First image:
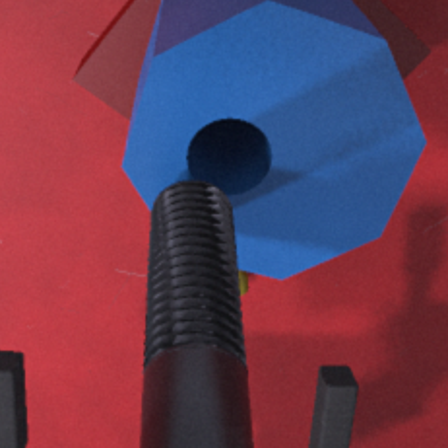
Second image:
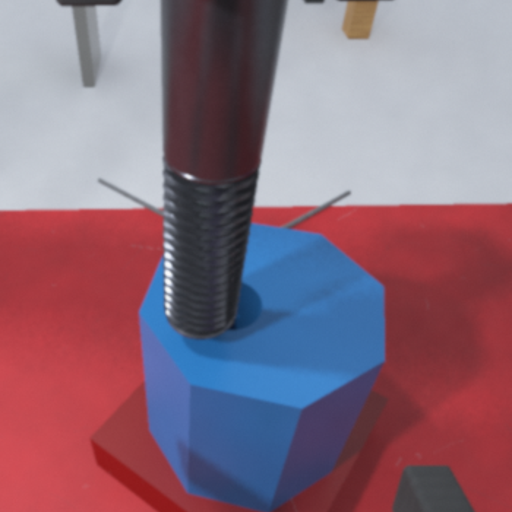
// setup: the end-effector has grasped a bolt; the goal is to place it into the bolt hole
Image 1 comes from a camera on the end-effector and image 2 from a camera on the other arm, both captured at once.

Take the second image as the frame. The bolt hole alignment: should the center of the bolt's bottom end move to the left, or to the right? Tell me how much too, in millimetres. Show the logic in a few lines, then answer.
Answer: Tip at (200, 311), bolt hole at (227, 303)
Gap along the axis ≈ 8.6 mm
Pushed straight in, it lands at (199, 331)
Its miss has a component of 26.2 px to the left
Scale that way ≈ 3.42 px/mm
Offset = 26.2 / 3.42 = 7.7 mm
Answer: 7.7 mm right
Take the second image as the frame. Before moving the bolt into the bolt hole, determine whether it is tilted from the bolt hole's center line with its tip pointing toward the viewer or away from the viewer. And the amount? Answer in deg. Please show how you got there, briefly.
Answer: If it were straight, the bolt would be seen about 41° from end-on
It's seen about 36° from end-on
Its tail end leans 41 - 36 = 5° toward the viewer, so its tip points away from the viewer
Answer: 5 degrees away
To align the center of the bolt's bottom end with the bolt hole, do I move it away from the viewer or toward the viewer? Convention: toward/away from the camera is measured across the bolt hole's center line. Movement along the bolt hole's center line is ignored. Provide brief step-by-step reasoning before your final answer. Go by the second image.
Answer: The second image: tip at (200, 311), bolt hole at (227, 303)
The first image: tip at (191, 211), bolt hole at (229, 157)
Let g be the gap along the axis, d the offset away from the second image's camera, and s the offset to the right in the second image
s ≈ -7.7 mm
In the second image it looks -2.9 mm out along the axis: 0.67 g + 0.74 d + 0.03 s = -2.9
In the first image it looks 12.0 mm out along the axis: 0.44 g - 0.87 d + 0.22 s = 12.0
Solving: g = 8.6 mm, d = -11.4 mm
Answer: away
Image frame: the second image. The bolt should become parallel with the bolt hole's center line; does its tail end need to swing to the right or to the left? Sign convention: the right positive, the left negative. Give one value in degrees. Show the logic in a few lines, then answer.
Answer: Tip at (200, 311)
50 mm back along its center line: (211, 163)
If it were straight, that would be at (206, 150)
The difference has a component of 6.2 px to the right
At about 4.97 px/mm, that's 6.2 / 4.97 = 1.2 mm
Its tail end leans asin(1.2 / 50) = 1° that way, so its tip points to the left
Answer: -1
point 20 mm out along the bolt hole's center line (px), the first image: (233, 197)
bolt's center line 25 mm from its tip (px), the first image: (193, 280)
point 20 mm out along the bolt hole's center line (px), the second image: (232, 254)
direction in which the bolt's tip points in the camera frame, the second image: [-0.03, 0.62, 0.78]
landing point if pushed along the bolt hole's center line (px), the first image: (191, 194)
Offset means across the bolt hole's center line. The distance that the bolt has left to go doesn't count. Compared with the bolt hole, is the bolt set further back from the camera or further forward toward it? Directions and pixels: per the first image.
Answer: Further back
